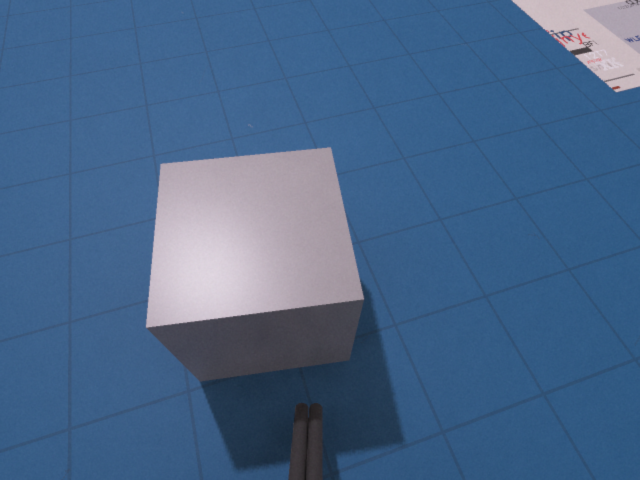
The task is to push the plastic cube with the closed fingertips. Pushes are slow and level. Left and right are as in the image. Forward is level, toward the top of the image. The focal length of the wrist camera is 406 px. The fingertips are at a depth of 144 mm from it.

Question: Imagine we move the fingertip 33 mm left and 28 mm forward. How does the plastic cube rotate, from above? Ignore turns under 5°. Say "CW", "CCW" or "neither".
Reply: CW
